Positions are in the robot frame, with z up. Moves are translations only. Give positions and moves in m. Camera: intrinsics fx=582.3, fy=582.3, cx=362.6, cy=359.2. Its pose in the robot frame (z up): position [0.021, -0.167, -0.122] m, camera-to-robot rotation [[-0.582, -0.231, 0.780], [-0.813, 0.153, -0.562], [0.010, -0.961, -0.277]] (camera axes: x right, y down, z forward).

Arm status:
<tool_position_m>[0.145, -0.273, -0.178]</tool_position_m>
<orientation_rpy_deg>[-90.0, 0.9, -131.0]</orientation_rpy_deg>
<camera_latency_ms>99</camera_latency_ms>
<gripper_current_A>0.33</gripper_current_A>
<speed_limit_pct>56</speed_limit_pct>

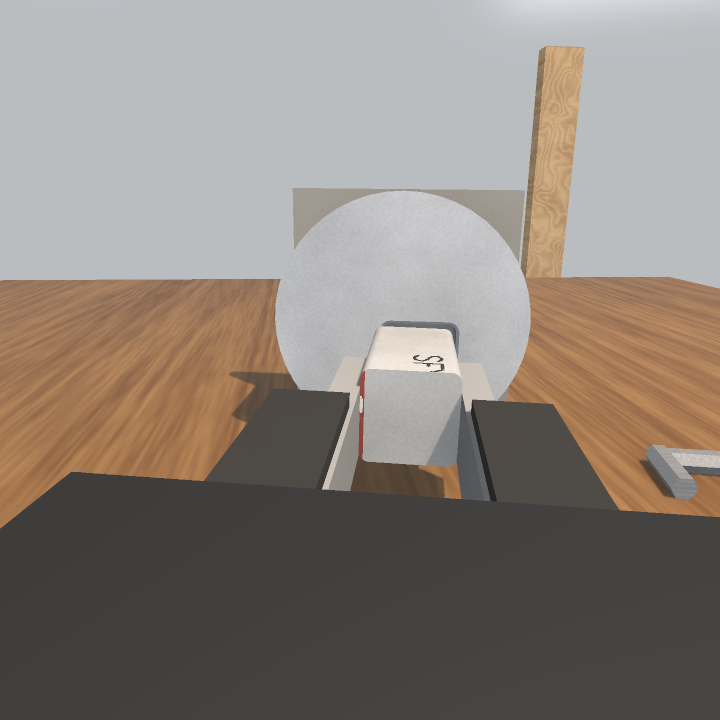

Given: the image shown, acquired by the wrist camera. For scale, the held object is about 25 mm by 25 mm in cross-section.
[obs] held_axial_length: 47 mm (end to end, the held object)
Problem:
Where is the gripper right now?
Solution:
[0.145, -0.273, -0.178]

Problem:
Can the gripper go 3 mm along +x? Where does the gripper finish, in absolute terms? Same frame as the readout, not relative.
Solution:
[0.148, -0.273, -0.178]

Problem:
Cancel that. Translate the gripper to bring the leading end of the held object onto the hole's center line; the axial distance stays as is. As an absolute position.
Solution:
[0.144, -0.275, -0.180]
